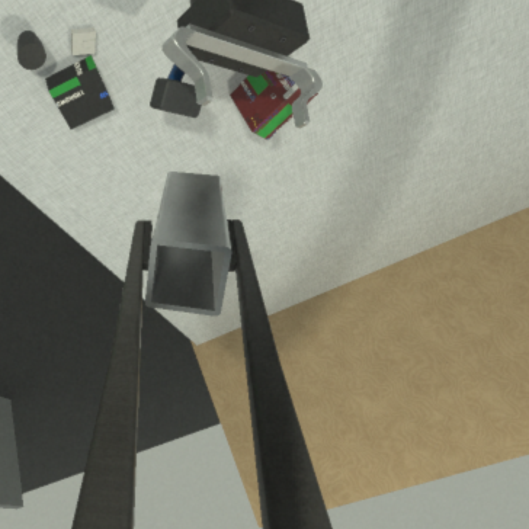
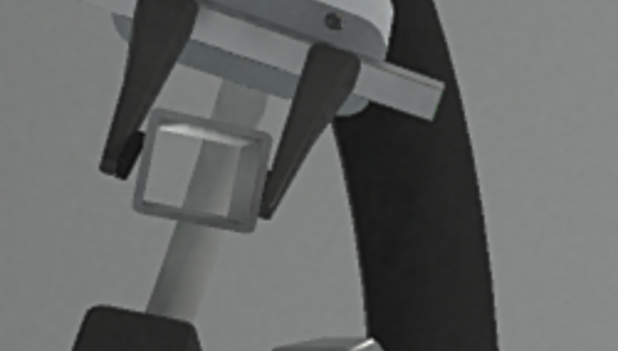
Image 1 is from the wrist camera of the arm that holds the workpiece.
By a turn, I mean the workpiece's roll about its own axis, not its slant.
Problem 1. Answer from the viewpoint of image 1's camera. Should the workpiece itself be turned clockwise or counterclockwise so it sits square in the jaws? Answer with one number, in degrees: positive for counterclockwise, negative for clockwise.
6
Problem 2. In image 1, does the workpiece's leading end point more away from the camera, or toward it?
away
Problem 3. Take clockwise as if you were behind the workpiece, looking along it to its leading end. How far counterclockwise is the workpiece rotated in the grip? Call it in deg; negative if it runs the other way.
-6
